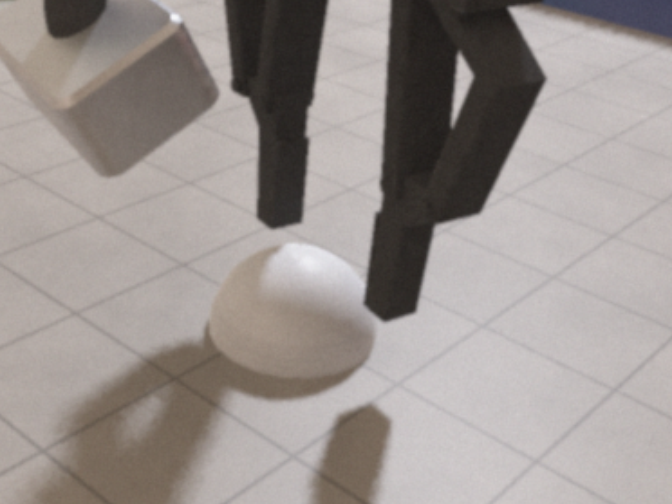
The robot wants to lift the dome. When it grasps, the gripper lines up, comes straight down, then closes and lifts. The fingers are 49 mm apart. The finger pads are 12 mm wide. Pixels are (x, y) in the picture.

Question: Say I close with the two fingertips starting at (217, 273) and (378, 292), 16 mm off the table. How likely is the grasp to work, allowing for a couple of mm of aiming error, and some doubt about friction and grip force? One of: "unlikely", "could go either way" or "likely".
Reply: unlikely
